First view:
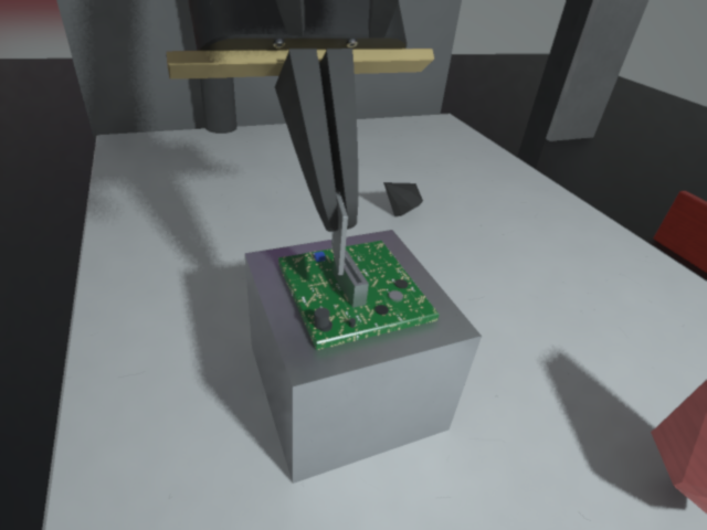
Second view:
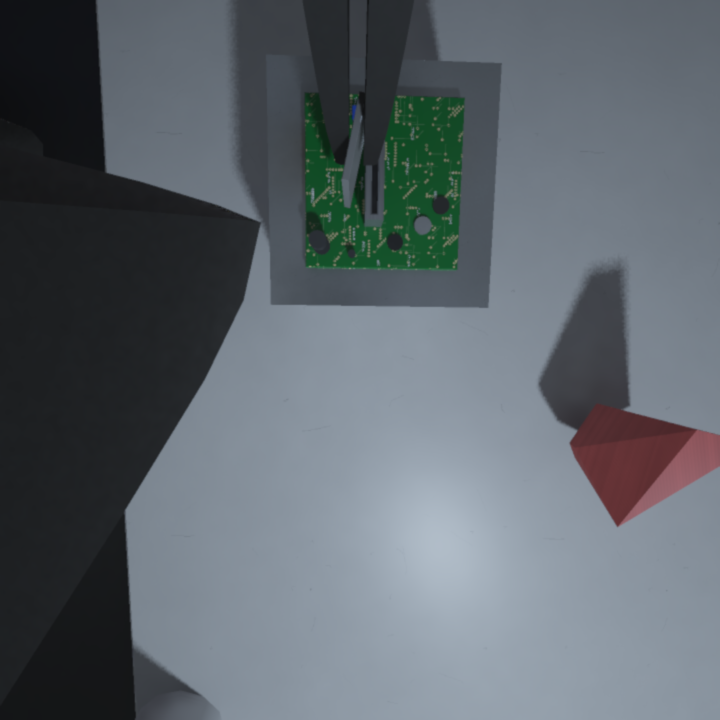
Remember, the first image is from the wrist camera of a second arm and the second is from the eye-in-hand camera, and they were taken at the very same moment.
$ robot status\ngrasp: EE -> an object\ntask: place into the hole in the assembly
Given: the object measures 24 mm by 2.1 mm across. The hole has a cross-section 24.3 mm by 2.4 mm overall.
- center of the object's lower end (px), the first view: [336, 259]
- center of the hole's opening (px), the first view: [350, 267]
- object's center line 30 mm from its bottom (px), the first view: [340, 206]
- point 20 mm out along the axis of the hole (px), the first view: [353, 234]
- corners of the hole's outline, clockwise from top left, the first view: [339, 254], [344, 253], [362, 281], [357, 282]
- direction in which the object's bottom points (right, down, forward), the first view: [-0.07, 0.80, 0.59]
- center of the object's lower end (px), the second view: [354, 173]
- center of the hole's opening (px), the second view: [374, 179]
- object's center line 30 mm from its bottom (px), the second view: [354, 139]
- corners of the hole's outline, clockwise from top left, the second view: [372, 145], [378, 145], [377, 213], [371, 213]
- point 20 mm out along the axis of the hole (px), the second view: [378, 160]
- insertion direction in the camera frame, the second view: [-0.03, -0.13, 0.99]
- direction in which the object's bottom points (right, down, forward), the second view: [-0.03, -0.13, 0.99]
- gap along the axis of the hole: 6.4 mm
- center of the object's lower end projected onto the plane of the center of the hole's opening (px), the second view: [354, 179]
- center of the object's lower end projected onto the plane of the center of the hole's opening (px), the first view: [336, 270]
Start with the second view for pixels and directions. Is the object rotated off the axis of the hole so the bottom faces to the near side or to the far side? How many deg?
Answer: 0°
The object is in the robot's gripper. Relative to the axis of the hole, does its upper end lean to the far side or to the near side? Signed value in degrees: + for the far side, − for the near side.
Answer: 0
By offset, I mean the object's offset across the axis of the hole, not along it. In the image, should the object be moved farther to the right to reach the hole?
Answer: Yes
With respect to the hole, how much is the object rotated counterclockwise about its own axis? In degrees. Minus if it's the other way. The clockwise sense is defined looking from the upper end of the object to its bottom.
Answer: -12
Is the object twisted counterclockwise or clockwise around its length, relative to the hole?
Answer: clockwise
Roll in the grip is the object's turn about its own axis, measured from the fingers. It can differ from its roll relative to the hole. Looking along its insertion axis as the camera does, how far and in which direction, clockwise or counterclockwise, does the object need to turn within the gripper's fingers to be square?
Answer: It needs to turn 12° counterclockwise in the fingers.
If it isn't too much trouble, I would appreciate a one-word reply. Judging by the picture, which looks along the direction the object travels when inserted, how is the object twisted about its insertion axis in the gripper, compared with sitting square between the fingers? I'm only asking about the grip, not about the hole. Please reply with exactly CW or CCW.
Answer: CW
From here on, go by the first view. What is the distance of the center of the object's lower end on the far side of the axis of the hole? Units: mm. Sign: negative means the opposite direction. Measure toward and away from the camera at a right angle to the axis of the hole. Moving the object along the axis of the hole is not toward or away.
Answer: -3.2
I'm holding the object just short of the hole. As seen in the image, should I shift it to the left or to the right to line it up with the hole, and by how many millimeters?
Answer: To the right, 7.2 mm
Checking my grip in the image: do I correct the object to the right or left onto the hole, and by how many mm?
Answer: Right, 7.2 mm
